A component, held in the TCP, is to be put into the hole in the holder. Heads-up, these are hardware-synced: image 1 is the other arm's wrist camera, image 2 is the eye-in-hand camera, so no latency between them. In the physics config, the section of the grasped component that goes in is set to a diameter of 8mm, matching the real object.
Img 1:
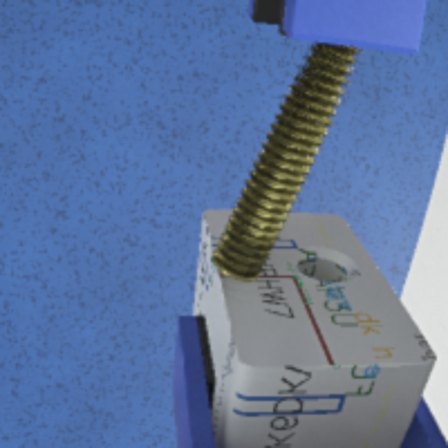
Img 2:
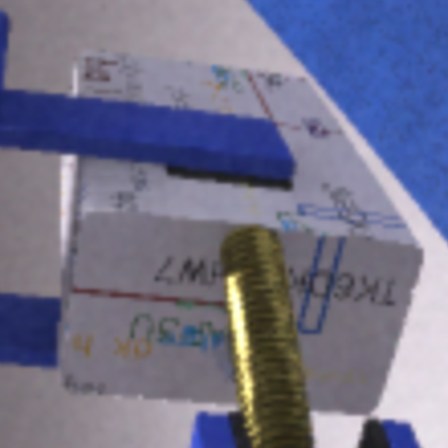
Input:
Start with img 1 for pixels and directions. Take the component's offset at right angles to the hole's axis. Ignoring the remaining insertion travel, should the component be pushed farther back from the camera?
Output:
Yes.
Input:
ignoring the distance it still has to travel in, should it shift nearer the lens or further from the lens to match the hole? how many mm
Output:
further from the lens, 9 mm
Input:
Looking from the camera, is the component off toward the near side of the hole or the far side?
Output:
Near side
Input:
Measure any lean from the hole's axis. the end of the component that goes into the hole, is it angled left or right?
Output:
left
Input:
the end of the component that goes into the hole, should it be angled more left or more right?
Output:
right
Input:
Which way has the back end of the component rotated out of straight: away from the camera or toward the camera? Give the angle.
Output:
Away from the camera, 6°
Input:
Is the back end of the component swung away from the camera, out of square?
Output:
Yes
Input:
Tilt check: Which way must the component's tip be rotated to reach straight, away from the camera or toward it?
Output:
The tip must be rotated 6° away from the camera.
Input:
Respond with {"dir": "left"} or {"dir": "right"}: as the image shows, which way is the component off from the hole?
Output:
{"dir": "left"}
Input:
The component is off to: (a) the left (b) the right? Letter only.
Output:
a
